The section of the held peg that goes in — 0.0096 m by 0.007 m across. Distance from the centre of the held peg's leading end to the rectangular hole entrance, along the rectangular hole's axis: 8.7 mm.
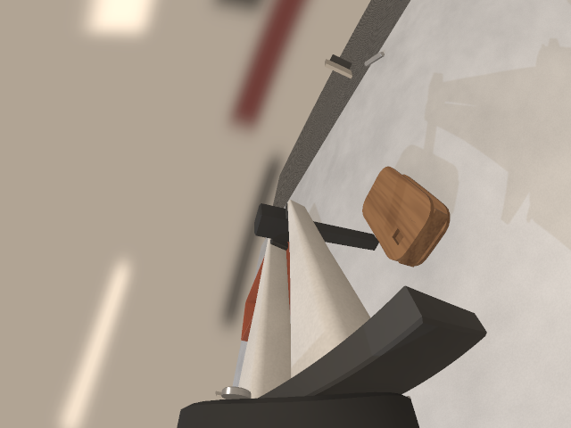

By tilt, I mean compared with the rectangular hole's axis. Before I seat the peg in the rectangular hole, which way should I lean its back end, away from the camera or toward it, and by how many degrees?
Away from the camera, by 3 degrees.

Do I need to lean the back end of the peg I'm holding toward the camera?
No.
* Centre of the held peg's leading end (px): (374, 242)

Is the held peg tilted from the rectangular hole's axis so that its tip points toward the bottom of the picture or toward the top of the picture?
Up

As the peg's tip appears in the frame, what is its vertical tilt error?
Tip tilted up
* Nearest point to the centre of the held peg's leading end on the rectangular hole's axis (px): (388, 233)
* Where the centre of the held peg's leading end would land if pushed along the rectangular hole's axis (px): (383, 245)

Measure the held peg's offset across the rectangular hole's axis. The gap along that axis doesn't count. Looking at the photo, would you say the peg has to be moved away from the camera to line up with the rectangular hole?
No

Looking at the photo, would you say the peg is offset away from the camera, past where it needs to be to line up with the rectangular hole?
Yes

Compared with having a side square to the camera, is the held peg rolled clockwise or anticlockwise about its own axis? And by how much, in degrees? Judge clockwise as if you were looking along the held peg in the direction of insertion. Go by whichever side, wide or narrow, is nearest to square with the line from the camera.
Clockwise, 29 deg
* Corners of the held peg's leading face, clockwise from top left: (373, 234), (379, 242), (374, 250), (369, 242)

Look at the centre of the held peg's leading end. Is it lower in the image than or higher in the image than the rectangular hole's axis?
Lower
